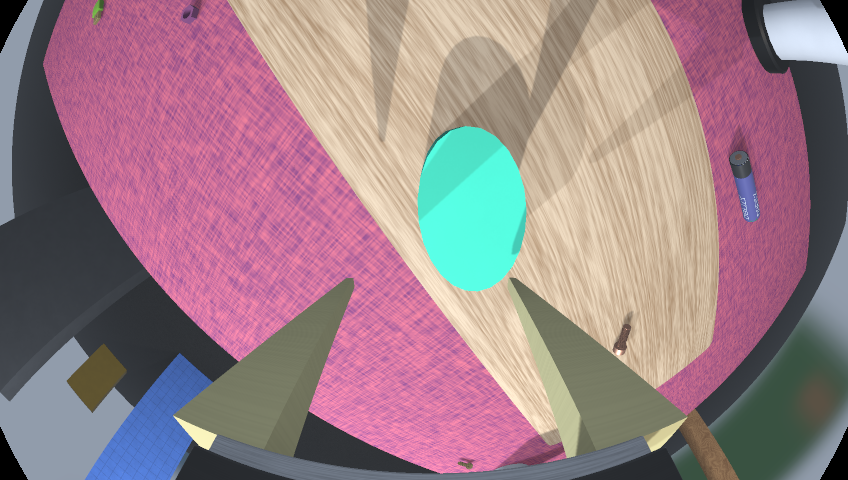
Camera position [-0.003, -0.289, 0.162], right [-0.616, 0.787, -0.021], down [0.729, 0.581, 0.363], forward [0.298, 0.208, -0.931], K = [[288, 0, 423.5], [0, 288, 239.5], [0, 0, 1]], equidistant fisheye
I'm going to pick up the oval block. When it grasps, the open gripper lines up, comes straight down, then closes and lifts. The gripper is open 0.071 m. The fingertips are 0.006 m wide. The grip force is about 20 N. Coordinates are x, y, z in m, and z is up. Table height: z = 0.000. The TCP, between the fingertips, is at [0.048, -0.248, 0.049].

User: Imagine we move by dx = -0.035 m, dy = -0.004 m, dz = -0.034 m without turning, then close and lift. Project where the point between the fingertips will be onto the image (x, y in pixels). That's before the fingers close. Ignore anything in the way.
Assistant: [467, 200]

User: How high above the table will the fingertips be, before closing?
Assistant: 0.014 m

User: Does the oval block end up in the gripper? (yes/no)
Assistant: yes
